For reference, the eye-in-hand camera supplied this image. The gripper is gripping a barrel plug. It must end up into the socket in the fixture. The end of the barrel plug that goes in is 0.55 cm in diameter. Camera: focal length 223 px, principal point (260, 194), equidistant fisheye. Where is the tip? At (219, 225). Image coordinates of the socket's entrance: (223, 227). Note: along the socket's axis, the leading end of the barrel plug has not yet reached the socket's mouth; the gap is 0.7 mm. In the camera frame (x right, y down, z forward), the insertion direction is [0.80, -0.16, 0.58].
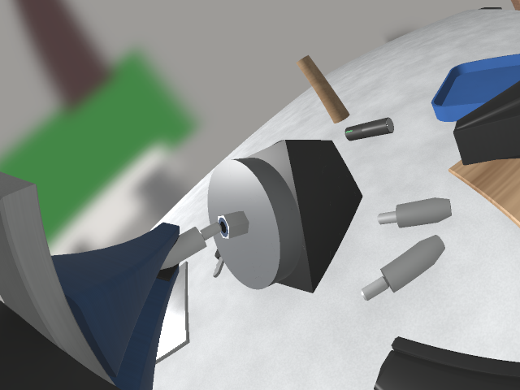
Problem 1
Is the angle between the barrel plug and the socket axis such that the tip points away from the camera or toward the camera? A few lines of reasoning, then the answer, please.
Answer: Tip at (219, 225)
20 mm back along its center line: (184, 245)
If it were straight, that would be at (181, 235)
The difference has a component of 1.5 px away from the camera
At about 0.49 px/mm, that's 1.5 / 0.49 = 3.1 mm
Its back end leans asin(3.1 / 20) = 9° that way, so its tip points toward the camera
Answer: Toward
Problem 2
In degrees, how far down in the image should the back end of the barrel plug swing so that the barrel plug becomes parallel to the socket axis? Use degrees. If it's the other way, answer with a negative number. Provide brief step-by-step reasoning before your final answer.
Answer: Tip at (219, 225)
20 mm back along its center line: (184, 245)
If it were straight, that would be at (181, 235)
The difference has a component of 11.2 px down in the image
At about 2.17 px/mm, that's 11.2 / 2.17 = 5.2 mm
Its back end leans asin(5.2 / 20) = 15° that way, so its tip points up in the image
Answer: -15
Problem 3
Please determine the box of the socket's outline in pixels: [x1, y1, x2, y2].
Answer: [220, 221, 226, 233]
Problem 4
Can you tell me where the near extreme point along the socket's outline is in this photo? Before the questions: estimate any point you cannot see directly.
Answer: (225, 226)
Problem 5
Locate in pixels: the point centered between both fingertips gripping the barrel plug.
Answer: (171, 247)
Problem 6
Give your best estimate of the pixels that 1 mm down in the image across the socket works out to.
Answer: 2.1
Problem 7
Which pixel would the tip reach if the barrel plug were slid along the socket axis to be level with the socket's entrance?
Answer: (221, 225)
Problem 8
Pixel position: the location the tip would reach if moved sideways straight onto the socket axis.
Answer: (221, 227)
